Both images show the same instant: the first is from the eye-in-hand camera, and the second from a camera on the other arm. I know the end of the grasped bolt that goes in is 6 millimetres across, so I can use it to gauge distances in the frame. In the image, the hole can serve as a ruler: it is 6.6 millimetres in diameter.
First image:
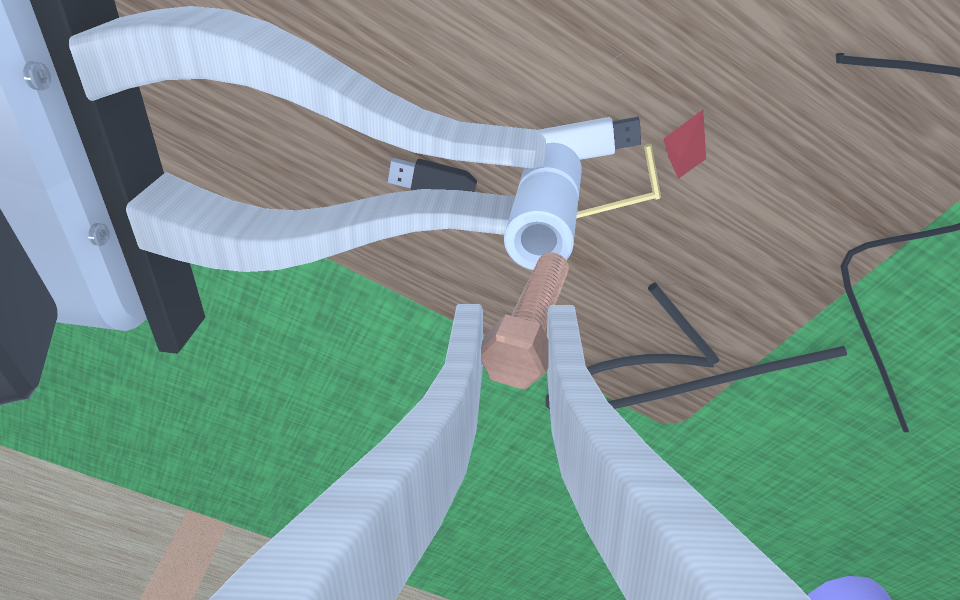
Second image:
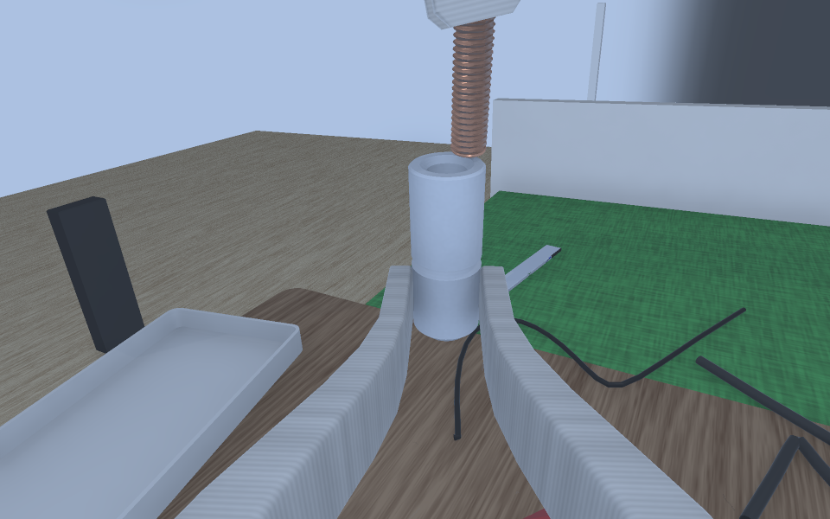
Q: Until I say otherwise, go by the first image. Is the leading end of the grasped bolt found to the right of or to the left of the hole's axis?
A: right
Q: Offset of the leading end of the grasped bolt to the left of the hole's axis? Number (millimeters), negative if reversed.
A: -3
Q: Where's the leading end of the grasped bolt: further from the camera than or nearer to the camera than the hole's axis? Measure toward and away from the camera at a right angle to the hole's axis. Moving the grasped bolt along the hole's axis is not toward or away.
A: further
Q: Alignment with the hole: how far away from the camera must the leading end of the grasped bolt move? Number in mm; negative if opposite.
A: -3
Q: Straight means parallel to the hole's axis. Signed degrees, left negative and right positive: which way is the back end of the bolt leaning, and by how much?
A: -8°
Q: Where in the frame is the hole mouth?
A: (538, 243)
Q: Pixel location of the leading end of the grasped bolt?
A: (553, 265)
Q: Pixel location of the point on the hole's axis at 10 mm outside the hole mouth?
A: (531, 274)
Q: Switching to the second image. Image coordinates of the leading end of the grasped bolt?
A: (468, 149)
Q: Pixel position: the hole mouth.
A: (446, 163)
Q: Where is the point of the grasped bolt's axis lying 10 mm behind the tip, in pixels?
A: (471, 90)
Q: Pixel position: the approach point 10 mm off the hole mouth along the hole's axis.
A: (447, 100)
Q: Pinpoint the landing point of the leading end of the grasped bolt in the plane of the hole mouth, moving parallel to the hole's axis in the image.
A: (468, 156)
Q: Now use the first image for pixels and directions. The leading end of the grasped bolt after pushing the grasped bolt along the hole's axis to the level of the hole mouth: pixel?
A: (553, 262)
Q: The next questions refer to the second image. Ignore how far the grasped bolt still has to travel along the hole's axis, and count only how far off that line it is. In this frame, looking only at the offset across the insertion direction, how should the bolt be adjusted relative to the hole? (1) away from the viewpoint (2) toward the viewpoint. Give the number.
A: 2
